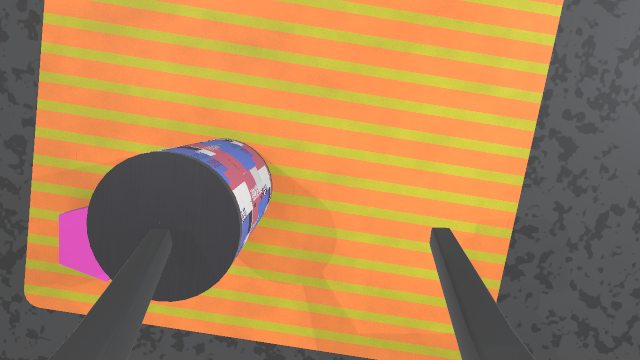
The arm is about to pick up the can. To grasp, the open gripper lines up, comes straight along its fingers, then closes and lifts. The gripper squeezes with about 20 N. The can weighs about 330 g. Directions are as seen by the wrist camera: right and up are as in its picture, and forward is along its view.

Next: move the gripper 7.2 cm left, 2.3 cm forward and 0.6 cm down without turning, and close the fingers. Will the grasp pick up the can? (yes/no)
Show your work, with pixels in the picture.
Open fingertips: (30, 244) and (260, 243)
Their height above the table: 11.1 cm
Way in: clear.
The fingers overlap it by 1.4 cm from their tips.
Width at the pads: 6.3 cm
Once gripped, the pads press on it about 15° from head-on.
Weight: about 330 g
Center of mass: (201, 202)
The pads can hold that.
Answer: yes

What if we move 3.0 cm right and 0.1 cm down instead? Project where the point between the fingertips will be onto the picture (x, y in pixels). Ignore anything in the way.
(375, 238)

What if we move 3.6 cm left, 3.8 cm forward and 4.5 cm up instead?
(230, 134)
